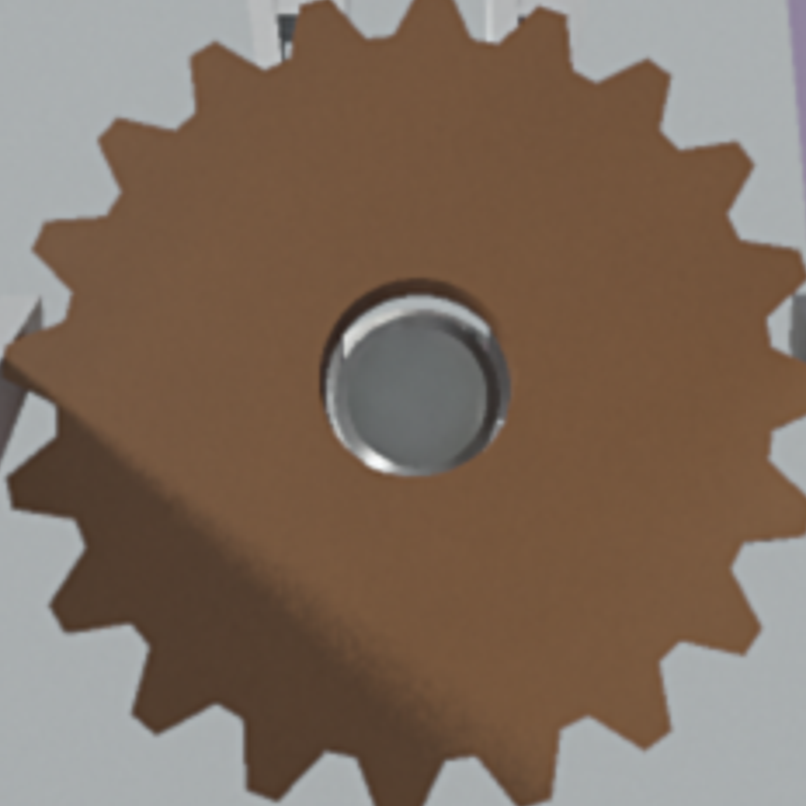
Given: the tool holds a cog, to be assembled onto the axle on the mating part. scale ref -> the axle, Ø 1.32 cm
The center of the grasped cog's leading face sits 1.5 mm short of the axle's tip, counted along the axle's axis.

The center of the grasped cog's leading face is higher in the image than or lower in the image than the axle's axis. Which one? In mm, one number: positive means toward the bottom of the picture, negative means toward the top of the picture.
-0.5
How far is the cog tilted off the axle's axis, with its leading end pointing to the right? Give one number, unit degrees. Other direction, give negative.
+1
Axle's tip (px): (417, 396)
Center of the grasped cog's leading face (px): (418, 388)
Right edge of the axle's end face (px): (486, 397)
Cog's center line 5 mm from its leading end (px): (418, 381)
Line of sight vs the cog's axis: 6°
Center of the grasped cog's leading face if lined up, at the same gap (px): (417, 395)
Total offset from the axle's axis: 0.6 mm
